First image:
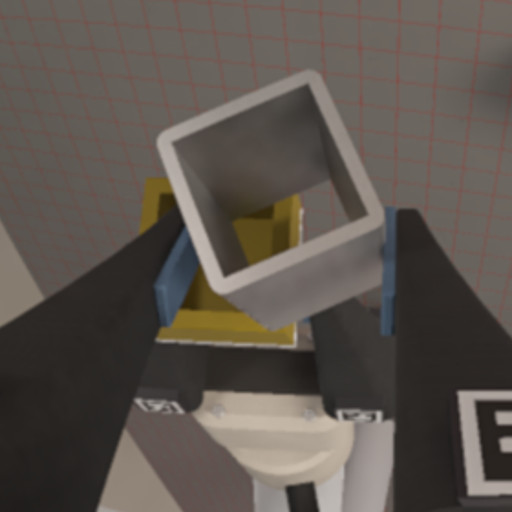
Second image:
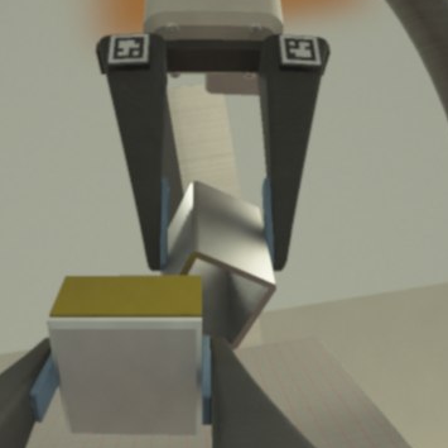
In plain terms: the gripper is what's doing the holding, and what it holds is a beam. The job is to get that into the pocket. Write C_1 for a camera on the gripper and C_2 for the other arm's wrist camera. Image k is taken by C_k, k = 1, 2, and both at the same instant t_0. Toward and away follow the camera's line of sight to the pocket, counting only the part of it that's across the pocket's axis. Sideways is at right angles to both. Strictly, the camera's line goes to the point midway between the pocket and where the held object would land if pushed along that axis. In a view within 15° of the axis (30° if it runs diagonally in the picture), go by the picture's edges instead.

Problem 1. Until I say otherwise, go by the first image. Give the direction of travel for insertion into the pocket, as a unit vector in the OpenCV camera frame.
[0.00, 0.33, 0.94]

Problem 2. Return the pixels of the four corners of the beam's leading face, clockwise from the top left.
(219, 217), (335, 166), (388, 281), (267, 334)

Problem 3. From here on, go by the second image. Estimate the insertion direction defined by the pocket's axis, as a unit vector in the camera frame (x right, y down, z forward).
[0.00, 0.55, -0.84]

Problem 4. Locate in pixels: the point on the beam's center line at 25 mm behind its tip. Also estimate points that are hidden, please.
(213, 263)

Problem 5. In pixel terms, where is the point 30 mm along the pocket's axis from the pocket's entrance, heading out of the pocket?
(145, 283)

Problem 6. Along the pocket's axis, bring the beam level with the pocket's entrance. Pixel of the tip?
(216, 325)

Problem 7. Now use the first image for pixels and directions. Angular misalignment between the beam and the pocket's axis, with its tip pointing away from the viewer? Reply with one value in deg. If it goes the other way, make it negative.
3.3

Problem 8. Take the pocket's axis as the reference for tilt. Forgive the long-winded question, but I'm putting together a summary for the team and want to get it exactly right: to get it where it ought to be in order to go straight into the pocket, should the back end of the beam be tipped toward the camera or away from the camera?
Away

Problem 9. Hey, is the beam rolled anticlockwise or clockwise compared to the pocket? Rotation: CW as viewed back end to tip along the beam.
Anticlockwise

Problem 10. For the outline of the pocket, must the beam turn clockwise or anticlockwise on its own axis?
Clockwise

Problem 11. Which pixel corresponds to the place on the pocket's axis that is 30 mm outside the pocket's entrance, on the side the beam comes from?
(183, 213)

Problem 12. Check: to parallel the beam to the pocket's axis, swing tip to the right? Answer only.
No

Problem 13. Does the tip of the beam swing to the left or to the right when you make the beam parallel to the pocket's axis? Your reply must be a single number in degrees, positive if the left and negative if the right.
2.3

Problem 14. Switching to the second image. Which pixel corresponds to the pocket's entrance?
(136, 332)

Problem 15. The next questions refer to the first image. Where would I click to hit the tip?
(301, 248)

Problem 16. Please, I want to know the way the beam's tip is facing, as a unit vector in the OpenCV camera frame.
[0.01, 0.27, 0.96]

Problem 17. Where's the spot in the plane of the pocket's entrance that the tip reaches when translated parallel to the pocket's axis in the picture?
(306, 262)

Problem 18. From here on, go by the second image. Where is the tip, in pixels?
(215, 303)

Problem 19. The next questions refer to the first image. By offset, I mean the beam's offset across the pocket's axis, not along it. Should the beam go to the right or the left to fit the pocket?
It should go to the left.

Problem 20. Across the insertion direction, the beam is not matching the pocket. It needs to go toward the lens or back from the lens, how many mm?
Back from the lens, 14.7 mm.

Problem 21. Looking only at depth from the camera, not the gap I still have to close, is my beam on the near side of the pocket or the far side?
It's on the near side.

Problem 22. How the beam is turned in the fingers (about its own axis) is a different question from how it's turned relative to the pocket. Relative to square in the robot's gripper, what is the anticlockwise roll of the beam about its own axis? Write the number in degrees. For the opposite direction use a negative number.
25.4

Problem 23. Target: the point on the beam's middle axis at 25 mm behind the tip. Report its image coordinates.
(288, 222)

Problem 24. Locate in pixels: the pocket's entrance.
(211, 251)

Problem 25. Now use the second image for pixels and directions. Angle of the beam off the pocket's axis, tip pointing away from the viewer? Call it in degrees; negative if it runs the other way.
4.0

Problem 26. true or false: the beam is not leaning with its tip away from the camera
false

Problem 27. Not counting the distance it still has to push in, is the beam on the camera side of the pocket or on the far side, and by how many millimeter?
On the camera side, 4.1 mm.

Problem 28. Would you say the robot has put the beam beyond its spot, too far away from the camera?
No
